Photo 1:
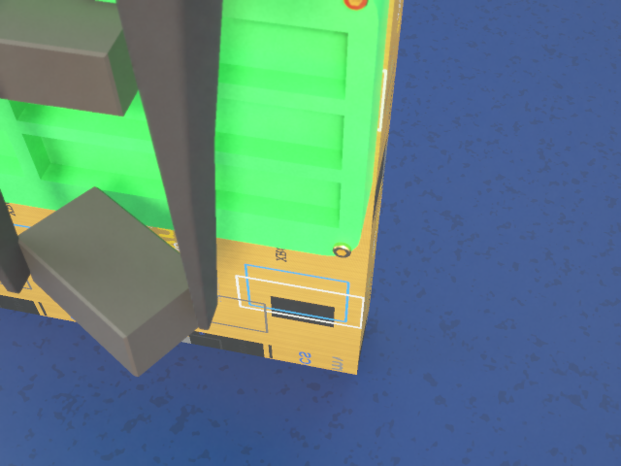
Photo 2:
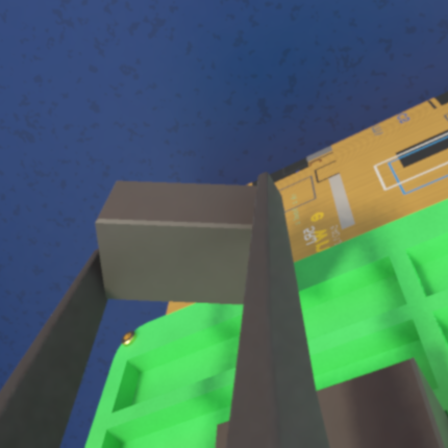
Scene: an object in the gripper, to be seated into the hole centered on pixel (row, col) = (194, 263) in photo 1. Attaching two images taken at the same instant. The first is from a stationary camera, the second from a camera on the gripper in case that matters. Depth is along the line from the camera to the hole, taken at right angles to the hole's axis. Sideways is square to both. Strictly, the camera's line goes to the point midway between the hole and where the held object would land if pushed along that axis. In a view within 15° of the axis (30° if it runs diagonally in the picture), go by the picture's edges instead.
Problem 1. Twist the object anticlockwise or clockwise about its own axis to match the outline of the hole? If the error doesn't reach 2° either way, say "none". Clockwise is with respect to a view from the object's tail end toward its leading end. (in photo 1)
none

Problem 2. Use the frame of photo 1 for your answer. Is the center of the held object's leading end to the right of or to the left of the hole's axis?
left

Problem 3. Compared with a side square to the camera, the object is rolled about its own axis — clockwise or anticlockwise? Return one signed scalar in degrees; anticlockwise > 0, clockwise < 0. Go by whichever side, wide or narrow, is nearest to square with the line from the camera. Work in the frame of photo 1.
+36

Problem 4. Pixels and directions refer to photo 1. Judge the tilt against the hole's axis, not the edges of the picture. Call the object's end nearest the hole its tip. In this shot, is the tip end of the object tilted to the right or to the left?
It's tilted to the right.

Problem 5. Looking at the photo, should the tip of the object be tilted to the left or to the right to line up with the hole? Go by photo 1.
To the left.
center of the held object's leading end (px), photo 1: [154, 249]
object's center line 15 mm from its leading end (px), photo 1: [111, 280]
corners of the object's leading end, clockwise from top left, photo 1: [98, 187], [205, 273], [210, 312], [109, 229]
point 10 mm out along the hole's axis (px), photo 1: [255, 218]
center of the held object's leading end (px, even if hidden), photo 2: [194, 279]
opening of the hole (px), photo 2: [178, 362]
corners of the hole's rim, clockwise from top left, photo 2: [127, 359], [241, 314], [239, 365], [111, 413]
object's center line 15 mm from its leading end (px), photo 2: [192, 238]
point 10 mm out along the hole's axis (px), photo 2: [161, 342]
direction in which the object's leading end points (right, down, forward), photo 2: [-0.01, 0.89, 0.45]
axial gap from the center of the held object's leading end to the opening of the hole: 29.1 mm
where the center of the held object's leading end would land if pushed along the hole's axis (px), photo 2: [242, 344]
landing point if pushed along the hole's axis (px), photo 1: [185, 176]

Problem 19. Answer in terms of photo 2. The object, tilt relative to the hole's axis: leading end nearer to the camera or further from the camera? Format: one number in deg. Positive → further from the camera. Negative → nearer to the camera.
+19

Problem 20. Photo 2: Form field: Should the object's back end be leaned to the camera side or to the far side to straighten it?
The back end should be leaned 19° to the far side.
